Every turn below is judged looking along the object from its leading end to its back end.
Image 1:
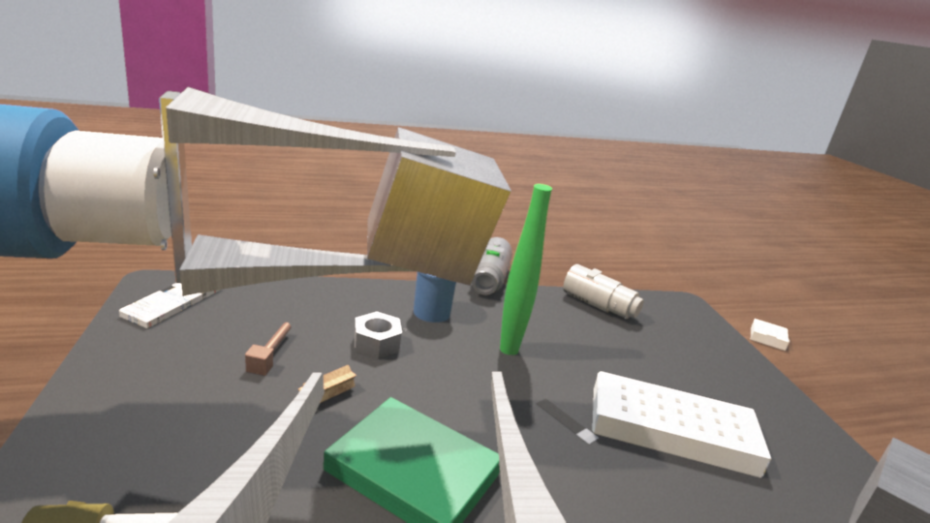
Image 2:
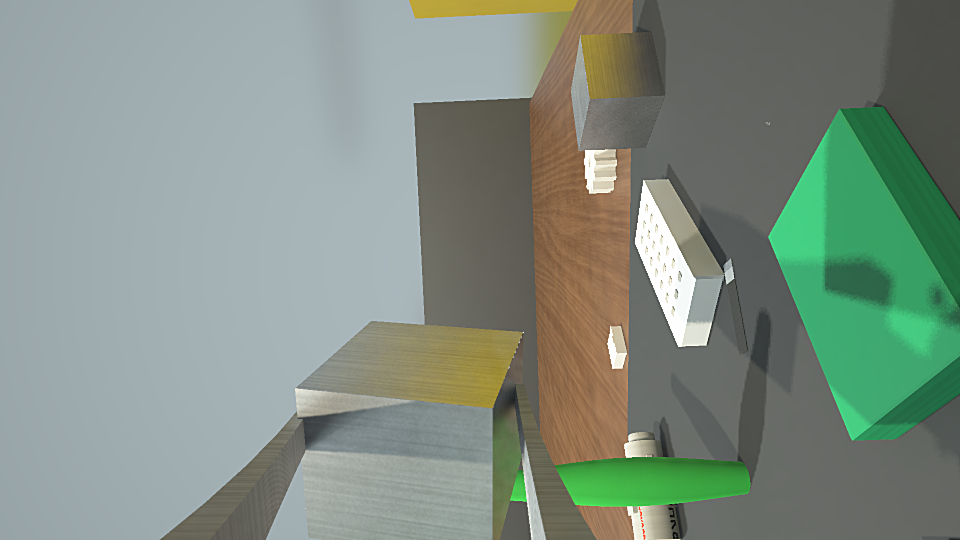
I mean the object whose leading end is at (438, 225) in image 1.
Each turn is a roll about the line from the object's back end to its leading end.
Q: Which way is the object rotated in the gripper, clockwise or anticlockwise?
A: Clockwise
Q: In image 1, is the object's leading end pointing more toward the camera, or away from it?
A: Toward
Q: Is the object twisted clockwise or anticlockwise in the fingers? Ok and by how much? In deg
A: Clockwise, 12.5°
